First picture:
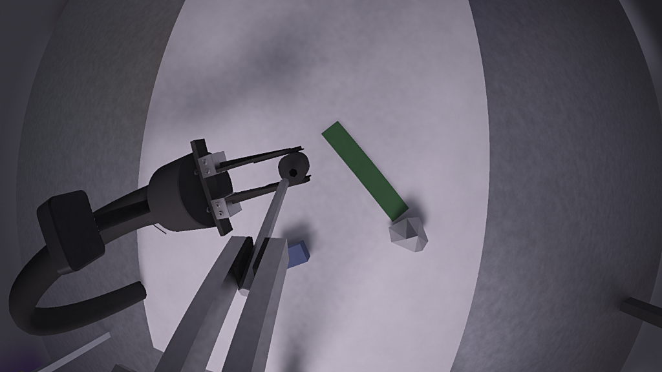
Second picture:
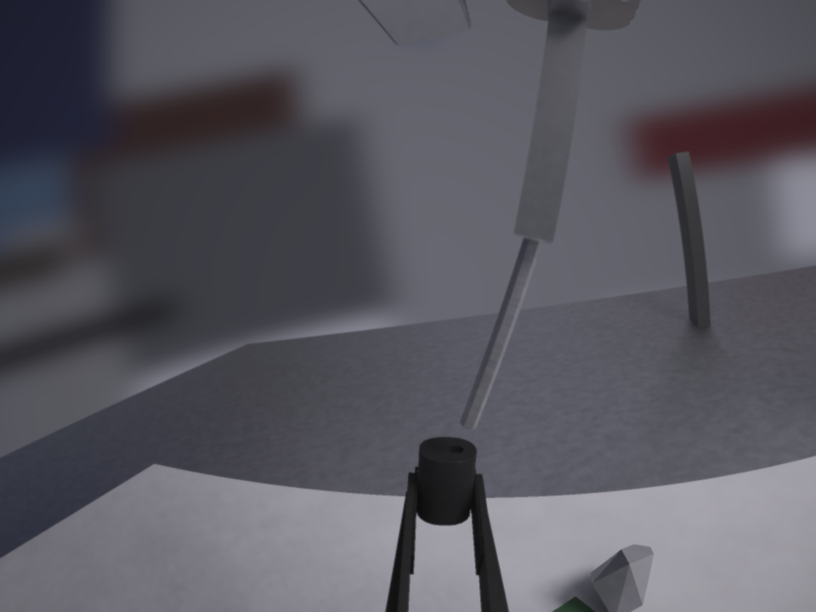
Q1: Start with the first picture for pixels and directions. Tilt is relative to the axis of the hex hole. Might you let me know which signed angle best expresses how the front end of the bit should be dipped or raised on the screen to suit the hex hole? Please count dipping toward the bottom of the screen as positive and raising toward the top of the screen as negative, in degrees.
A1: +15°
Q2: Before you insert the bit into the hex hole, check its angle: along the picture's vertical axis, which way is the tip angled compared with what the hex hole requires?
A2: Up
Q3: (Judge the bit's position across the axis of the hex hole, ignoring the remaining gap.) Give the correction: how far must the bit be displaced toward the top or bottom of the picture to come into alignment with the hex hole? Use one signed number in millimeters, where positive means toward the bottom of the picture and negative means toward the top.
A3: -3.7 mm
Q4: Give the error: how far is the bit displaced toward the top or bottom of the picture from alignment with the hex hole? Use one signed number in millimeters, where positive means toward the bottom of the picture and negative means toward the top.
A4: +3.7 mm
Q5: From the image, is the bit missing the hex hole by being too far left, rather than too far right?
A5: Yes
